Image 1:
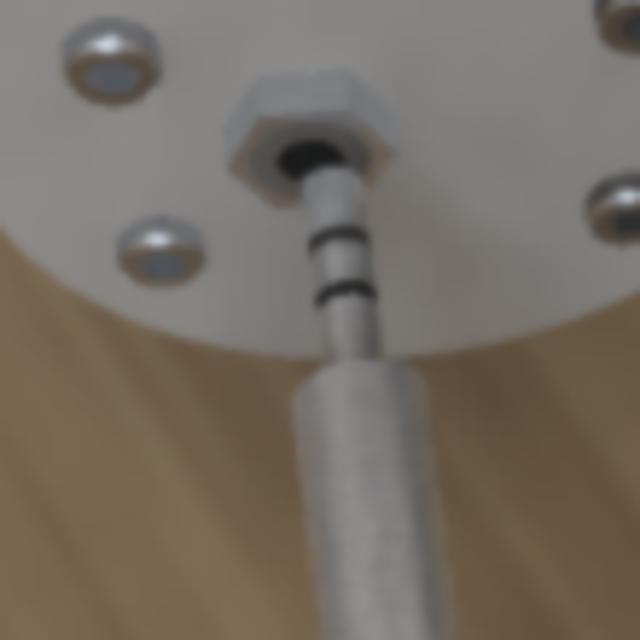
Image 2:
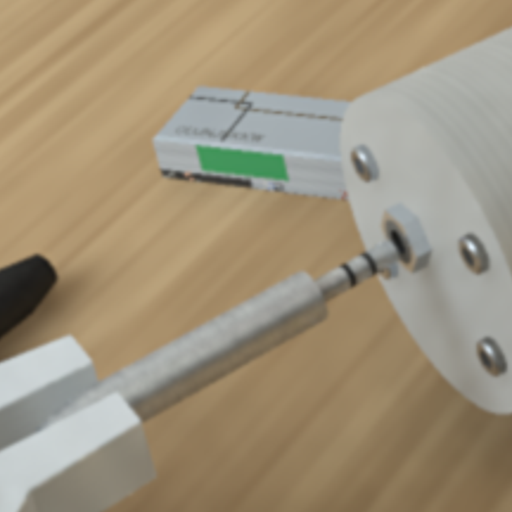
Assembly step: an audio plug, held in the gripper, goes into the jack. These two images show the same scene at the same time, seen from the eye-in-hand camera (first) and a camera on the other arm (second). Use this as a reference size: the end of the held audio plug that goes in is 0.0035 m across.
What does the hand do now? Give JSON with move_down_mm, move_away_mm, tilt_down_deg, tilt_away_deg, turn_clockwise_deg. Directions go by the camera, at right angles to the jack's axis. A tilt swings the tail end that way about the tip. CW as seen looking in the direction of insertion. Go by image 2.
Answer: {"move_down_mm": -0.7, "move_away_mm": 0.8, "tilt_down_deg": -2, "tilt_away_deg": 2, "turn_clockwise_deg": 0}
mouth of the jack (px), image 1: (310,160)
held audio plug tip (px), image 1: (330,178)
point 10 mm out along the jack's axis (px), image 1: (320,314)
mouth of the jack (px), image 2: (398,241)
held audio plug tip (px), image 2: (394,249)
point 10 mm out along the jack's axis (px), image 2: (337,272)
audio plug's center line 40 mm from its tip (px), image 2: (148,387)
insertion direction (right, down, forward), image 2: [0.82, -0.38, 0.44]
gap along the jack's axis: 1.2 mm
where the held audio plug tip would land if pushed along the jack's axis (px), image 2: (402,245)
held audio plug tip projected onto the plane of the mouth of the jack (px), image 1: (329,160)
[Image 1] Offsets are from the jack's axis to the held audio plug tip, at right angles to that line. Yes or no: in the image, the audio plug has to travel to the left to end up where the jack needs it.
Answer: Yes
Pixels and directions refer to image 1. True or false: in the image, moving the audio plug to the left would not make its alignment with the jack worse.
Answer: True
